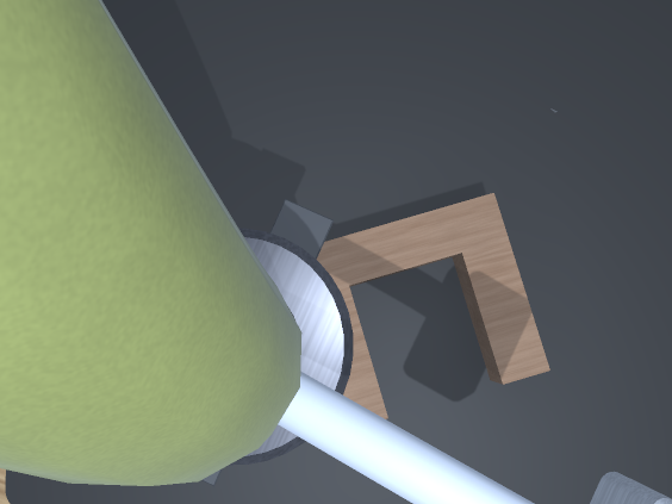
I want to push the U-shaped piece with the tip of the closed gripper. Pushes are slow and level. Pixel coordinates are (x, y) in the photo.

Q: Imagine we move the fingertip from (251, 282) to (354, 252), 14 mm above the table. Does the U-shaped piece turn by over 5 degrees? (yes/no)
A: yes
